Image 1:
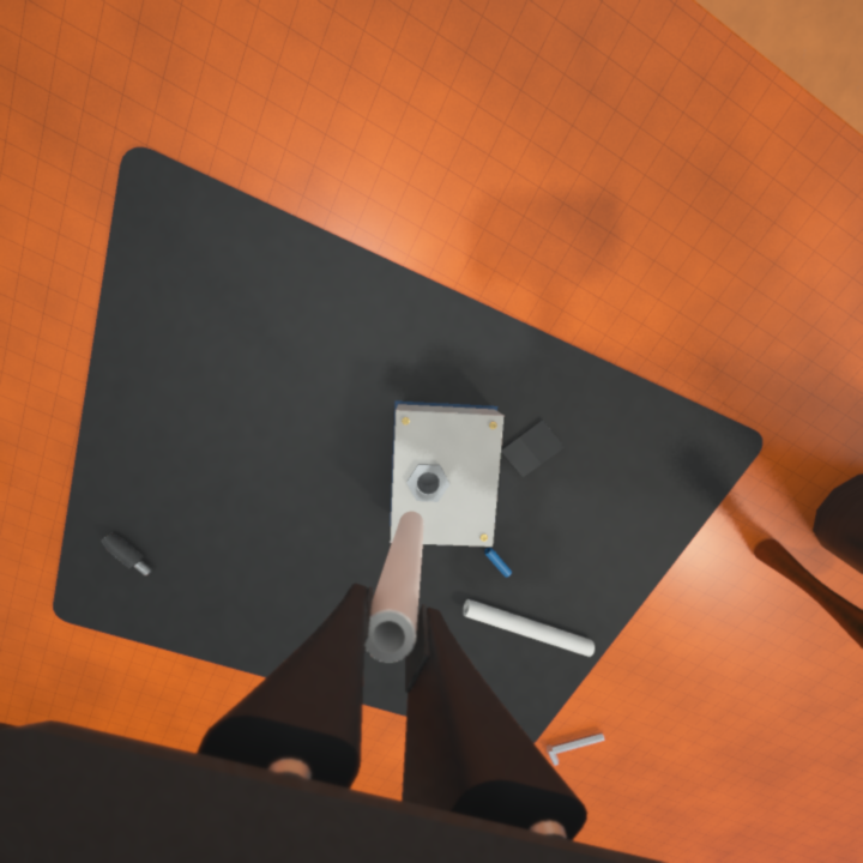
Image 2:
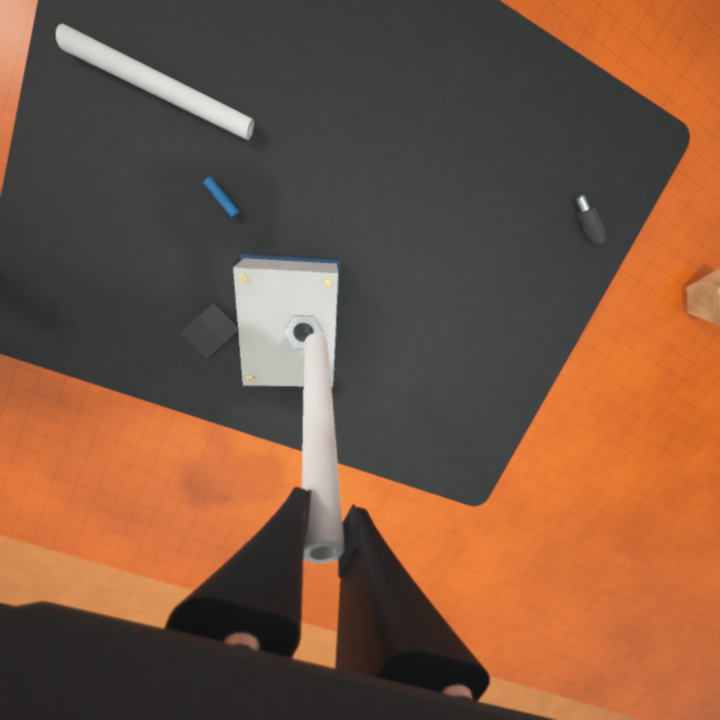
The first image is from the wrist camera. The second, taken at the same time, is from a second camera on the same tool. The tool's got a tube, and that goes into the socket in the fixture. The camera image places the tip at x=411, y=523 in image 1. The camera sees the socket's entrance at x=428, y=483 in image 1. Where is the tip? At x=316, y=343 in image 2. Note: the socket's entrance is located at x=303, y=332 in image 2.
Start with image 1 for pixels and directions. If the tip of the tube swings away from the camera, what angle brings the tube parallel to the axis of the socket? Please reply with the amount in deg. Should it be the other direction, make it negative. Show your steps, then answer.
Tip at x=411, y=523
50 mm back along its center line: x=404, y=558
If it were straight, that would be at x=409, y=580
The difference has a component of 21.3 px towards the camera
At about 2.72 px/mm, that's 21.3 / 2.72 = 7.8 mm
Its back end leans asin(7.8 / 50) = 9° that way, so its tip points away from the camera
=> -9
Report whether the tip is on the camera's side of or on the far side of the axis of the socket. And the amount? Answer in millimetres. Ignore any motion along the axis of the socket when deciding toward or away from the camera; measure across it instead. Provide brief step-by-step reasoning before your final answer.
Image 1: tip at x=411, y=523, socket at x=428, y=483
Image 2: tip at x=316, y=343, socket at x=303, y=332
Let g be the gap along the axis, d the offset away from image 1's camera, and s the offset to the right in image 1
s ≈ -8.8 mm
In image 1 it looks 17.5 mm out along the axis: 0.29 g + 0.95 d + 0.06 s = 17.5
In image 2 it looks 4.2 mm out along the axis: 0.37 g - 0.91 d + 0.19 s = 4.2
Solving: g = 35.7 mm, d = 8.1 mm
=> 8.1 mm to the far side
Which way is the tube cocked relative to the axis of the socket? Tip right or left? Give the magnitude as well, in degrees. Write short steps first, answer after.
Tip at x=411, y=523
50 mm back along its center line: x=404, y=558
If it were straight, that would be at x=409, y=580
The difference has a component of 4.4 px left
At about 2.94 px/mm, that's 4.4 / 2.94 = 1.5 mm
Its back end leans asin(1.5 / 50) = 2° that way, so its tip points right
=> 2° right
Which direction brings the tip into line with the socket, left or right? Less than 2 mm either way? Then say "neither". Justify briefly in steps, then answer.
Tip at x=411, y=523, socket at x=428, y=483
Gap along the axis ≈ 35.4 mm
Pushed straight in, it lands at x=412, y=498
Its miss has a component of 16.2 px left
Scale that way ≈ 1.85 px/mm
Offset = 16.2 / 1.85 = 8.8 mm
=> Right
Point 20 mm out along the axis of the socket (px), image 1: x=429, y=495
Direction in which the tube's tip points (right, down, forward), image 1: [0.00, -0.01, 1.00]
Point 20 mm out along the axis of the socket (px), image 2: x=301, y=346
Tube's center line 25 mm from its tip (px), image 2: x=317, y=373
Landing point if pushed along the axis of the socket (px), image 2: x=317, y=319
